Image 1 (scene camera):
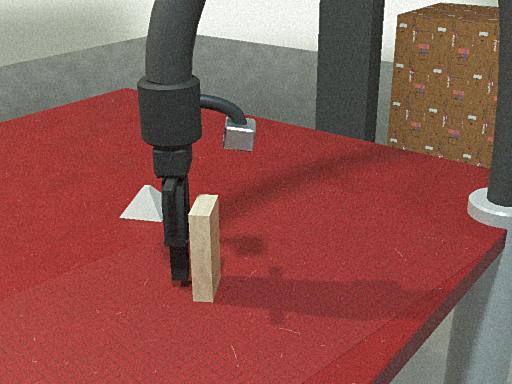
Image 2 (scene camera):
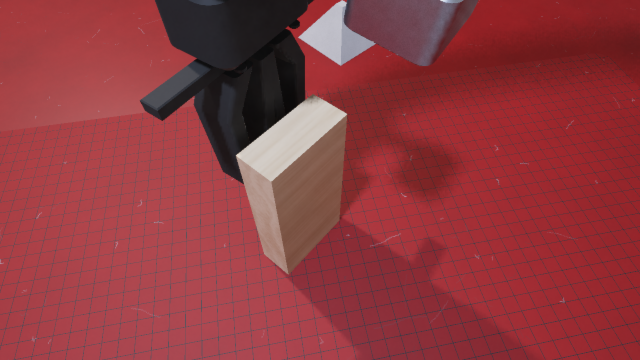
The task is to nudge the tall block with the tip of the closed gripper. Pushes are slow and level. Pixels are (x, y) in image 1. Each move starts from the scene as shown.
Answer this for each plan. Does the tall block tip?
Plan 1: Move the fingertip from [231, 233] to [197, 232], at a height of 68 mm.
Yes
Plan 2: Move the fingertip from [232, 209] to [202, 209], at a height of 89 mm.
Yes
